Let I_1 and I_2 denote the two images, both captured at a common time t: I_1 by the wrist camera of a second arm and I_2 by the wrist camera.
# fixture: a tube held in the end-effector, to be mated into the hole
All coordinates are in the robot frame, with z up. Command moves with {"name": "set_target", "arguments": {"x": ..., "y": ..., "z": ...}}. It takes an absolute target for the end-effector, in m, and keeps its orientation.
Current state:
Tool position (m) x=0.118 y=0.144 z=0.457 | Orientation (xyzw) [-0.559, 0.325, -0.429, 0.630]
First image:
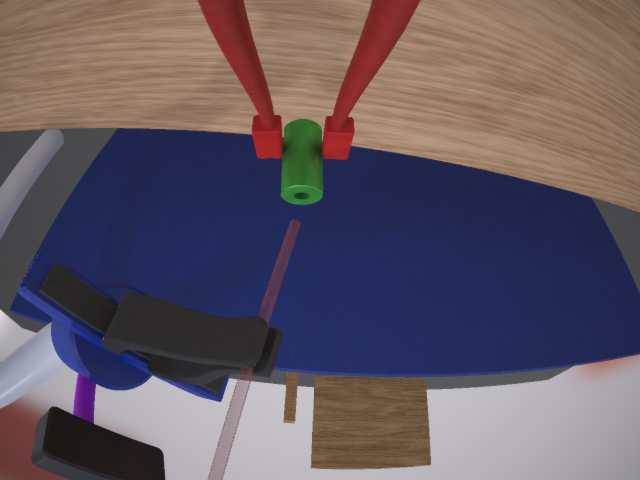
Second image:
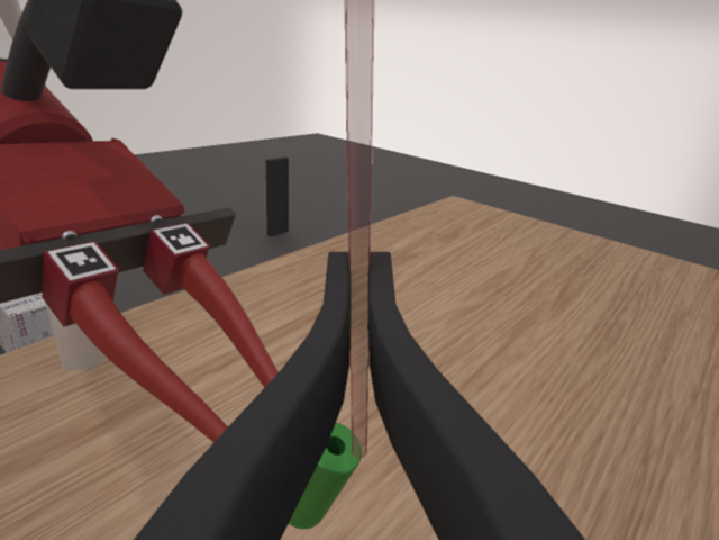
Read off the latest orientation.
[-0.559, 0.325, -0.429, 0.630]
